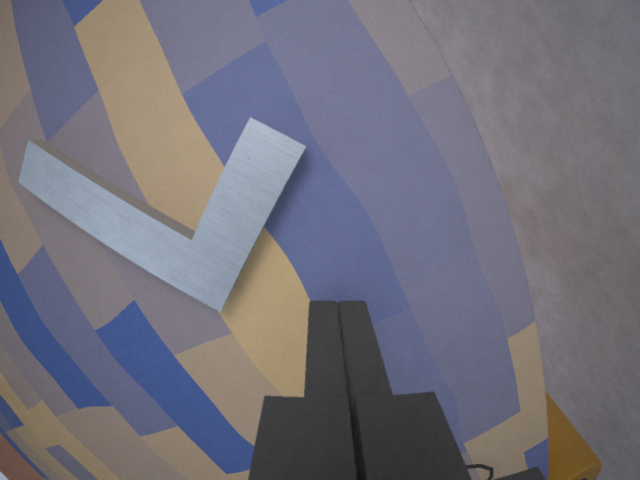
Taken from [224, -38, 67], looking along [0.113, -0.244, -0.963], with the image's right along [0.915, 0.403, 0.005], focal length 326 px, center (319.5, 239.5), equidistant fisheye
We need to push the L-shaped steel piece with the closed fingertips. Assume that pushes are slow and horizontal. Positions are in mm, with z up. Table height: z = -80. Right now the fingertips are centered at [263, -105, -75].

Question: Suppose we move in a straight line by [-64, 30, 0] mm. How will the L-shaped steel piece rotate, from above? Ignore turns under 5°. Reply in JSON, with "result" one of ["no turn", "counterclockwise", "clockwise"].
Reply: {"result": "counterclockwise"}
